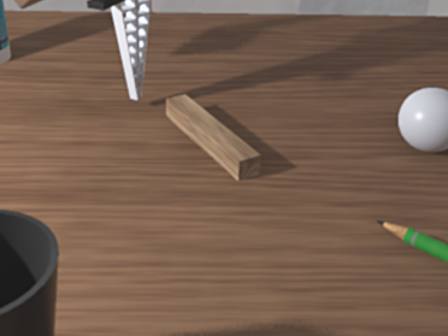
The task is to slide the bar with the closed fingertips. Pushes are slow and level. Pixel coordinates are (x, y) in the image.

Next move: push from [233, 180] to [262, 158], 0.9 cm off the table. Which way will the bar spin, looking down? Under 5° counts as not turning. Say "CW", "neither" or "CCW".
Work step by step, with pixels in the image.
In the image, it goes mostly right.
The center of mass is at [209, 133].
The push's line passes below the center of mass.
Pushing right, below the center of mass, turns it counterclockwise.
Answer: CCW
